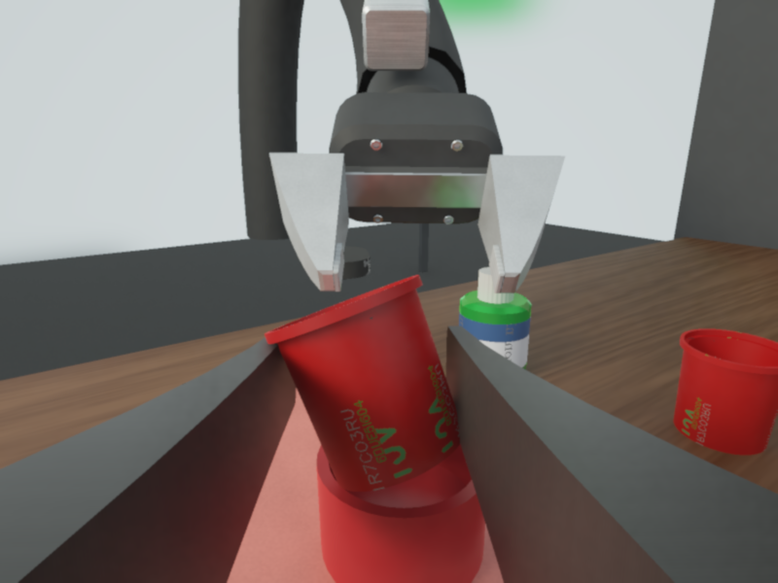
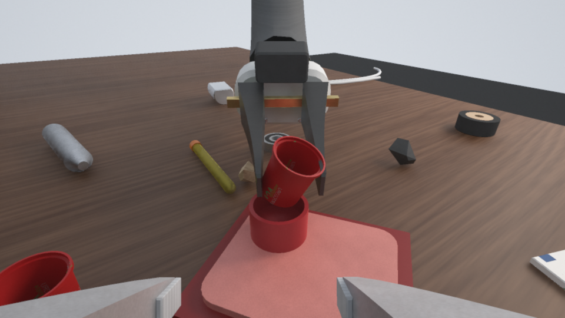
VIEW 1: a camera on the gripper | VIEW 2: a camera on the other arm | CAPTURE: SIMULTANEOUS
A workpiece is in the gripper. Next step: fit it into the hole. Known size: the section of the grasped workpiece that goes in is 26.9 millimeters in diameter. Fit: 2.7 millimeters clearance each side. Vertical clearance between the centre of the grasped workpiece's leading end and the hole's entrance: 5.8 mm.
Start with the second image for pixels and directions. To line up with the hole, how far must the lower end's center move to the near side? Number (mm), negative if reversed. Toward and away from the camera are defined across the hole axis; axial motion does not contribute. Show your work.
The second image: lower end at (279, 189), hole at (278, 204)
The first image: lower end at (400, 452), hole at (402, 454)
Let g be the gap along the axis, d the offset away from the second image's camera, and s the offset to the right in the second image
s ≈ 0.6 mm
In the second image it looks 9.2 mm out along the axis: 0.79 g + 0.61 d = 9.2
In the first image it looks 0.2 mm out along the axis: 0.81 g - 0.59 d - 0.01 s = 0.2
Solving: g = 5.8 mm, d = 7.6 mm
Final answer: 7.6
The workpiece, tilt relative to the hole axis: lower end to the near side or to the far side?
far side
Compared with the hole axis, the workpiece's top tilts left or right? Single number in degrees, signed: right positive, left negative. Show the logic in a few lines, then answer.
Lower end at (279, 189)
30 mm back along its center line: (298, 157)
If it were straight, that would be at (280, 147)
The difference has a component of 18.2 px right
At about 1.73 px/mm, that's 18.2 / 1.73 = 10.5 mm
Its top leans asin(10.5 / 30) = 20° that way, so its lower end points left
Final answer: 20
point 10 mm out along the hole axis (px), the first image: (402, 413)
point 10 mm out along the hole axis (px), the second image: (278, 191)
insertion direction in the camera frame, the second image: [-0.01, 0.88, 0.48]
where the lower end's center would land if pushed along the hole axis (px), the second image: (279, 197)
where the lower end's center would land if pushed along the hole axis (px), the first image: (400, 477)
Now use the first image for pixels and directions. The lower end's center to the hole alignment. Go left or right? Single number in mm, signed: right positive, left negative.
0.5
